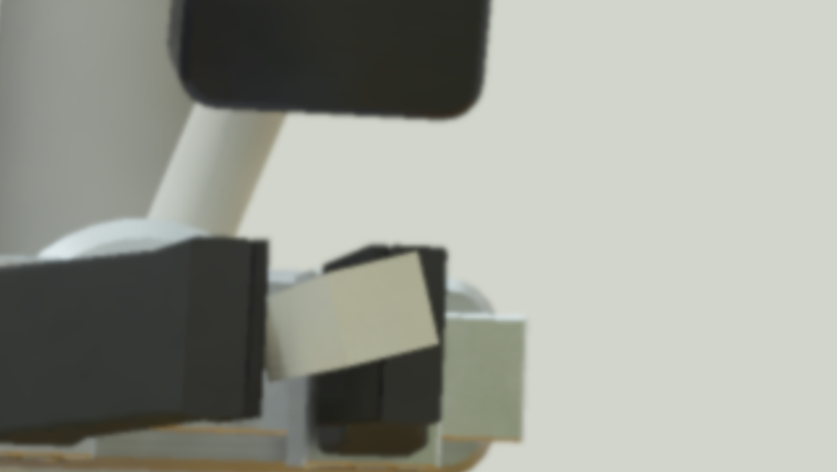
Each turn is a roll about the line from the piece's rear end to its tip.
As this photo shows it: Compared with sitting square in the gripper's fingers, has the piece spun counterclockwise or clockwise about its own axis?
counterclockwise

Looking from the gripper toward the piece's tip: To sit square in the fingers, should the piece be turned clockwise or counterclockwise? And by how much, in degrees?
counterclockwise, 16 degrees

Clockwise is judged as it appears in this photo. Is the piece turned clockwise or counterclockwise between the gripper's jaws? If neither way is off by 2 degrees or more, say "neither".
counterclockwise
